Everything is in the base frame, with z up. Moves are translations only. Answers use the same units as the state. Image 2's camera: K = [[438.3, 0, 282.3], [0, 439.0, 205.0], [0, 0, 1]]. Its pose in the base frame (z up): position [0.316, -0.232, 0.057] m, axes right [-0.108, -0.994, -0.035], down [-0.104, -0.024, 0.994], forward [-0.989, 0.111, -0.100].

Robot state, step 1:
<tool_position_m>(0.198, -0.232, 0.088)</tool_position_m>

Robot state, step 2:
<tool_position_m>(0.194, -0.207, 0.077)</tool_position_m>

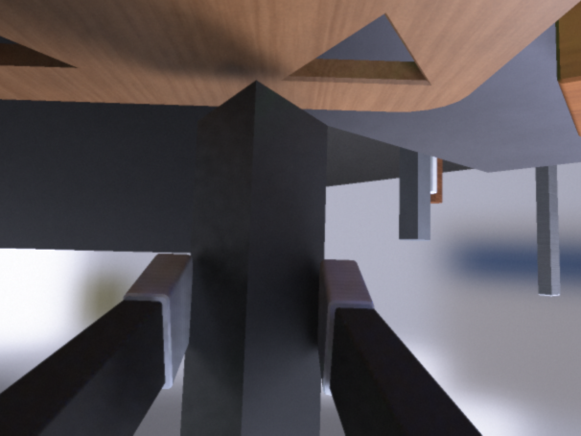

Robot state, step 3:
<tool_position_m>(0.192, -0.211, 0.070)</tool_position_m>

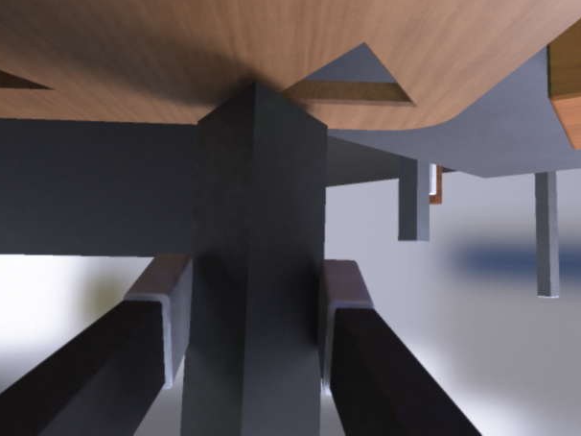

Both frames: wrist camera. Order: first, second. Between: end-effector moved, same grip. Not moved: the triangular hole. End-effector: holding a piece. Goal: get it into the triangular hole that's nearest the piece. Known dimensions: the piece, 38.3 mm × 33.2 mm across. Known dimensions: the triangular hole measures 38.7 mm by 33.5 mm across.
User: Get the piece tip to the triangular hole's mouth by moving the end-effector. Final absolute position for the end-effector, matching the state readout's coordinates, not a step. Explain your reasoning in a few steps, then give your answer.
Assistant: Now at (0.192, -0.211, 0.070)
Move by (0.008, -0.023, -0.003)
x: 0.192 + 0.008 = 0.200
y: -0.211 - 0.023 = -0.234
z: 0.070 - 0.003 = 0.067
Answer: (0.200, -0.234, 0.067)
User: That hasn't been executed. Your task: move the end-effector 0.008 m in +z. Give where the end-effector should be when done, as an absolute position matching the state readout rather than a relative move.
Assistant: (0.192, -0.211, 0.078)
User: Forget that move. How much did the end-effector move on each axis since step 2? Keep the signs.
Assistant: (-0.002, -0.004, -0.007)
